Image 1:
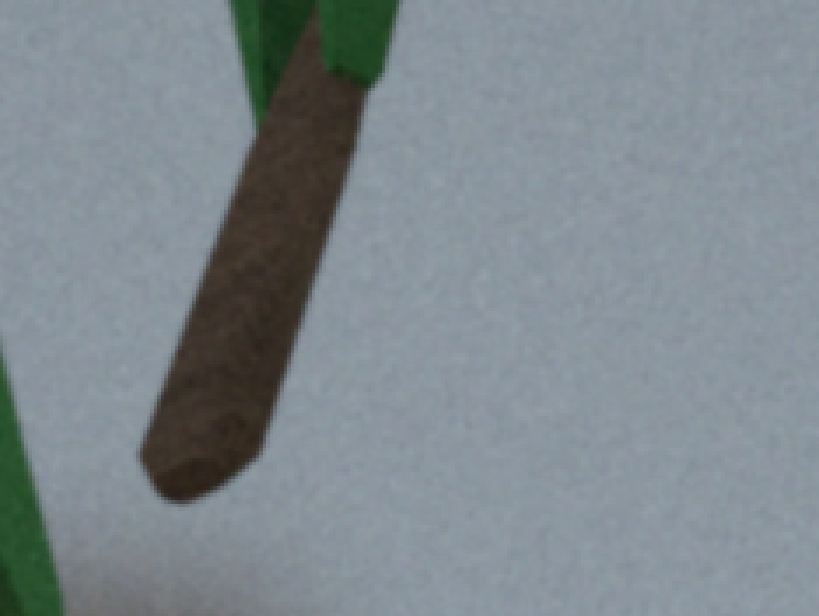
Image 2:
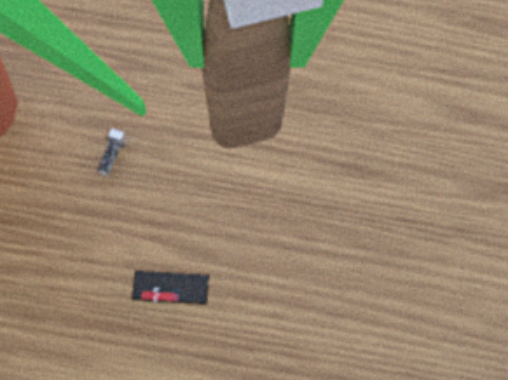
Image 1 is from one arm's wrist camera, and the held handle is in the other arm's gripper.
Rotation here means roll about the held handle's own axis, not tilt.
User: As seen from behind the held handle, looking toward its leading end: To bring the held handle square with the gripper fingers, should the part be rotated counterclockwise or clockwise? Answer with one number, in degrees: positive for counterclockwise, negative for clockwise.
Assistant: -15

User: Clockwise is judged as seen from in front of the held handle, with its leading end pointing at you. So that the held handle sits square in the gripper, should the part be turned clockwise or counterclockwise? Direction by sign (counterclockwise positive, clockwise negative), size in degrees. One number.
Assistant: 15

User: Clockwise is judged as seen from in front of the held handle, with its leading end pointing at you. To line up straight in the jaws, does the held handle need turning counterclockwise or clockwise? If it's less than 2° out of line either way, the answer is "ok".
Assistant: counterclockwise
